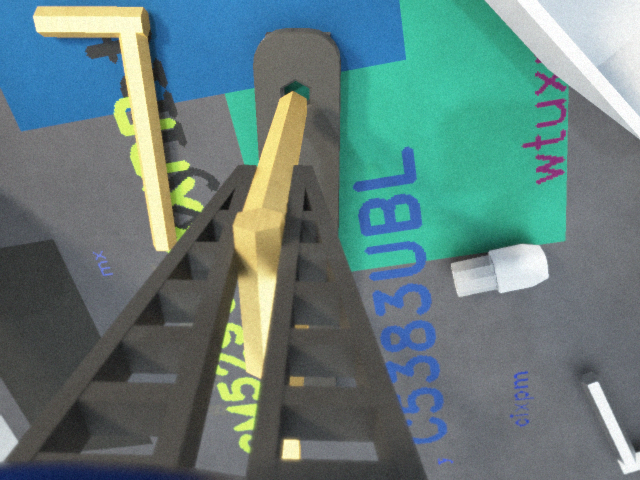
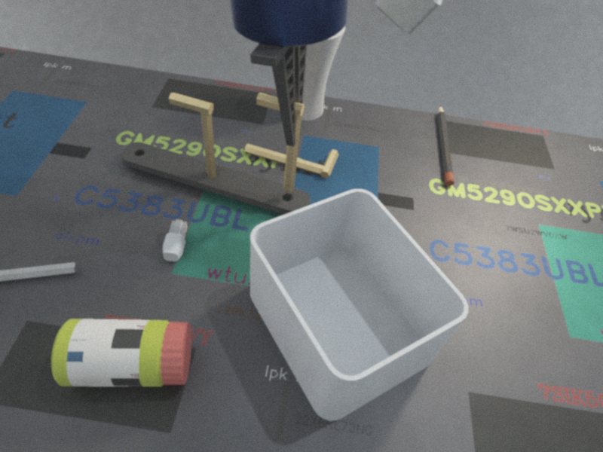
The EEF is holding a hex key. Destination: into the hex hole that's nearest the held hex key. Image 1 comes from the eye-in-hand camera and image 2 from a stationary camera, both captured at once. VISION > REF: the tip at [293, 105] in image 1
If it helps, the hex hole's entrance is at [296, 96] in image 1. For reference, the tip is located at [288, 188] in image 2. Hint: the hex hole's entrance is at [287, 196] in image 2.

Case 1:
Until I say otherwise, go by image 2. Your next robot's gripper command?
It's lined up and straight, so slide it straight in.
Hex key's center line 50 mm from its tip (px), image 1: [277, 170]
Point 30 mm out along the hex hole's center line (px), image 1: [288, 127]
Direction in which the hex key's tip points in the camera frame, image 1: [0.03, -0.49, 0.87]
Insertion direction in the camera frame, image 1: [0.03, -0.49, 0.87]
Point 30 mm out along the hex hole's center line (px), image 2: [289, 172]
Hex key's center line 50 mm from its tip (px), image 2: [292, 143]
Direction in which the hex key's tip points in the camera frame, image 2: [-0.09, 0.63, 0.77]
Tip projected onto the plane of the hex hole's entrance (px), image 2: [287, 197]
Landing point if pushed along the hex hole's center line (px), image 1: [296, 96]
